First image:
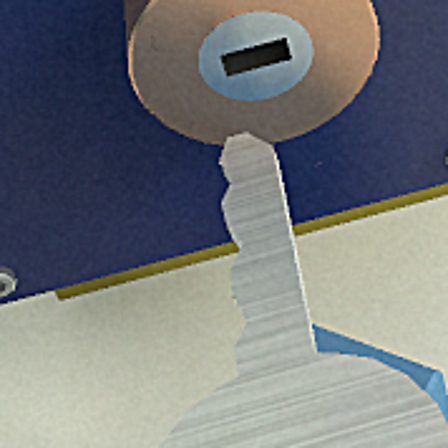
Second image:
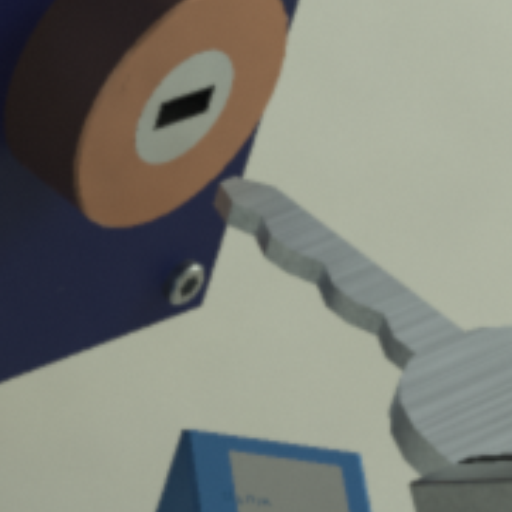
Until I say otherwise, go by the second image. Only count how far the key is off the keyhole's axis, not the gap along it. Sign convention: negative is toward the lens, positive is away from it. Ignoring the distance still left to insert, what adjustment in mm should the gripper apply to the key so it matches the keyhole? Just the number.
1.5

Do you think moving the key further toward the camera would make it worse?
Yes

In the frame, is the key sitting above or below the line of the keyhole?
Below

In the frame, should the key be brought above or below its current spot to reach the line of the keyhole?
Above
